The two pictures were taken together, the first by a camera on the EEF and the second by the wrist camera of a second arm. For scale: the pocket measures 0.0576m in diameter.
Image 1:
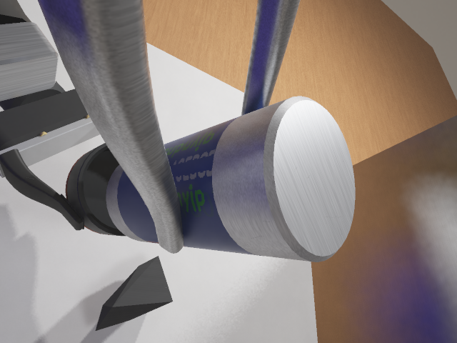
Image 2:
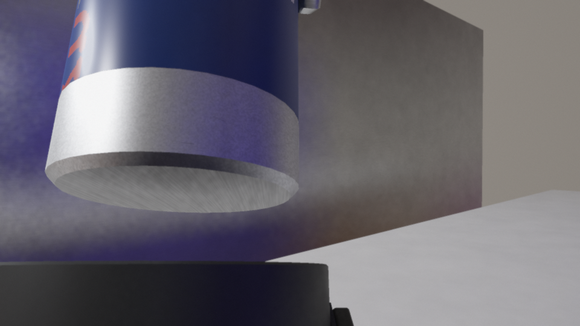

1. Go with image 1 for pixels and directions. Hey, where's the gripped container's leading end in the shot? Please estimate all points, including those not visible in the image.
(149, 196)
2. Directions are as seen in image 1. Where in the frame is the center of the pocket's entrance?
(129, 186)
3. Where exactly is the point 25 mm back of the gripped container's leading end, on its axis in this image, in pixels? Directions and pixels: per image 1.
(170, 194)
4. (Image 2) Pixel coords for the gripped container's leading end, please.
(181, 195)
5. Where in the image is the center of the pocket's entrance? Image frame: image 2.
(166, 265)
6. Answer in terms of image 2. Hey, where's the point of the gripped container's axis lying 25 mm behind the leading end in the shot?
(189, 101)
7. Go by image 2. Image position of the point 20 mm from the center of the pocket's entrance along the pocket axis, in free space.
(174, 171)
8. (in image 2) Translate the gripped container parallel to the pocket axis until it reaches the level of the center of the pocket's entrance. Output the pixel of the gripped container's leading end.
(176, 266)
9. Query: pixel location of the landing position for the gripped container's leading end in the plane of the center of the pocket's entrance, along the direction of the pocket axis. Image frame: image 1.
(137, 198)
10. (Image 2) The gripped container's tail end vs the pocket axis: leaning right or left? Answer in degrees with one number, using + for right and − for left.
0
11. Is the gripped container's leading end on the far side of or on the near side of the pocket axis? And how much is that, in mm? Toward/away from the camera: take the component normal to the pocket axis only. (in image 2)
9.5 mm to the far side
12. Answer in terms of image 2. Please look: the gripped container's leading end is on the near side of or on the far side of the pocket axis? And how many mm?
9.5 mm to the far side
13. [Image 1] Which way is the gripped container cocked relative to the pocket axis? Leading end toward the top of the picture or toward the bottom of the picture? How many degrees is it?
0°
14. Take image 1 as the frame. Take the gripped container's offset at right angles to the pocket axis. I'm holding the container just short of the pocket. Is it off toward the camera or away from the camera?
It's off away from the camera.
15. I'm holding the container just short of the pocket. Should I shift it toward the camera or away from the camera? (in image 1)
I should shift it toward the camera.
